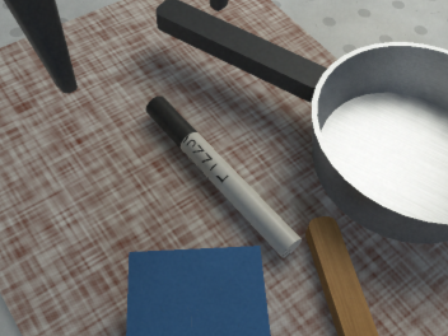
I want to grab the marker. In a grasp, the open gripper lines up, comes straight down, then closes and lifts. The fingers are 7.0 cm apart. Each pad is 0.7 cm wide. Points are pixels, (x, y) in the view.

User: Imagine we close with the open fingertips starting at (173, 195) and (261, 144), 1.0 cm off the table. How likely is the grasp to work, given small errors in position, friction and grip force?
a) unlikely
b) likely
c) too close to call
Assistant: c
